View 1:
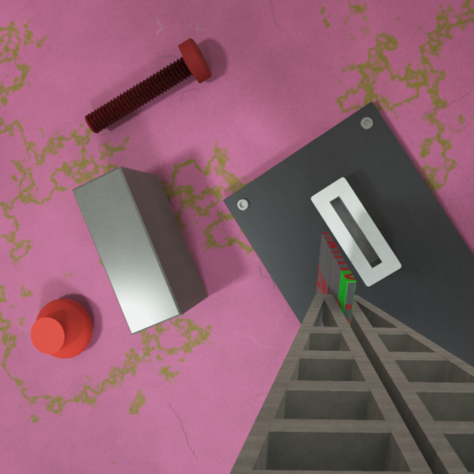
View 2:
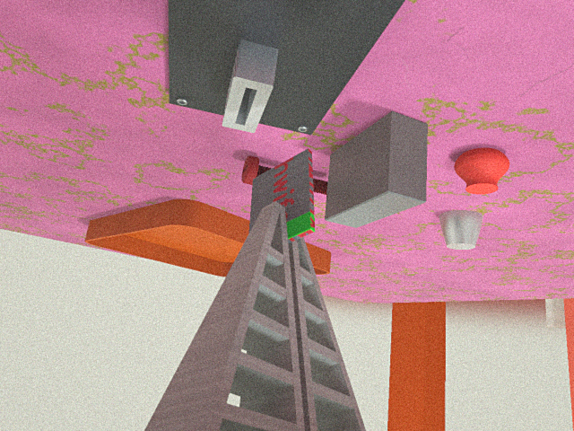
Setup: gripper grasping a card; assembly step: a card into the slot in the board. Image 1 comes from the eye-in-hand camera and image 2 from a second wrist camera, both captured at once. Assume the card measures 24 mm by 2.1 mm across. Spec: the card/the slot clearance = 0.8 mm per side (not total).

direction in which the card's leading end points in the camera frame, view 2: [0.01, -0.80, 0.61]
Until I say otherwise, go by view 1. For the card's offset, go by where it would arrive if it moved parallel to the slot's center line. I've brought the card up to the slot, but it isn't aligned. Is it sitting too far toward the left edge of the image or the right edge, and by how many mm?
The left edge, 10.6 mm
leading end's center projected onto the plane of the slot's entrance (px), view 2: (287, 112)
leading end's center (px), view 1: (321, 271)
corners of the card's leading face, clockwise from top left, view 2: (252, 178), (308, 147), (312, 151), (256, 181)
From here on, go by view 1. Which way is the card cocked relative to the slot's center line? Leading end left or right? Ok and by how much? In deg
left, 11°
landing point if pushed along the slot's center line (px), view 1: (322, 264)
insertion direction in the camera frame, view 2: [0.11, -0.95, 0.29]
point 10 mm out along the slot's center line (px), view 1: (357, 233)
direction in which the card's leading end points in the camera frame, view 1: [-0.01, -0.35, 0.94]
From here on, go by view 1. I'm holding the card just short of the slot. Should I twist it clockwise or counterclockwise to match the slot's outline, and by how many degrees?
Counterclockwise, 36 degrees.
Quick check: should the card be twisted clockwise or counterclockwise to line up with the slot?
counterclockwise
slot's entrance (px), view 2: (245, 107)
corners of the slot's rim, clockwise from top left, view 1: (329, 201), (339, 195), (382, 262), (372, 268)
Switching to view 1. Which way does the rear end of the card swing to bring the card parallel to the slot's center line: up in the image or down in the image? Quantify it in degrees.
up, 18°
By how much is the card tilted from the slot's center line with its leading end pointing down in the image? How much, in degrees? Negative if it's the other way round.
-18
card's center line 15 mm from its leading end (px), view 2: (280, 200)
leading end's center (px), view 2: (281, 165)
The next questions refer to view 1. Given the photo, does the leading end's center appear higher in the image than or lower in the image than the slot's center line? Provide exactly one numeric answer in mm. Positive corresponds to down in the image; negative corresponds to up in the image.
10.7
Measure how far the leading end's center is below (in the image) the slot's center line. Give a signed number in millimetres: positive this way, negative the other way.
10.7
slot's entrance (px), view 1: (355, 231)
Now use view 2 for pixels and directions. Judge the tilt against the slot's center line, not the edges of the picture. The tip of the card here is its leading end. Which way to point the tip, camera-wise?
Toward the camera.
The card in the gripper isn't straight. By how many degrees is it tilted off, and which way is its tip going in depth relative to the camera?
21°, tip away from the camera
